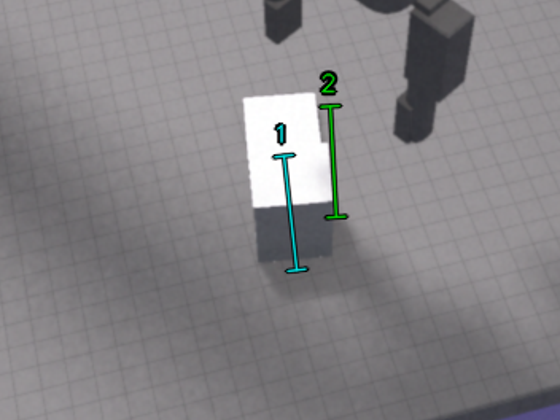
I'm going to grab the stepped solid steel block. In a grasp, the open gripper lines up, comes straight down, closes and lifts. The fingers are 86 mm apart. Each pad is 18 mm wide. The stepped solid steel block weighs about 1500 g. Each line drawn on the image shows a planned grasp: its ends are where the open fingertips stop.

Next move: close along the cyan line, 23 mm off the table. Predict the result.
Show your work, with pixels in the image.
Open fingertips: (284, 156) and (296, 270)
Way in: clear.
The fingers overlap it by 44 mm from their tips.
Width at the pads: 41 mm
Once gripped, the pads press on it head-on.
Weight: about 1500 g
Center of mass: (289, 186), 18 mm horizontally from the middle of where it's gripped
The pads can hold that.
Answer: It's held firmly, and lifts cleanly.
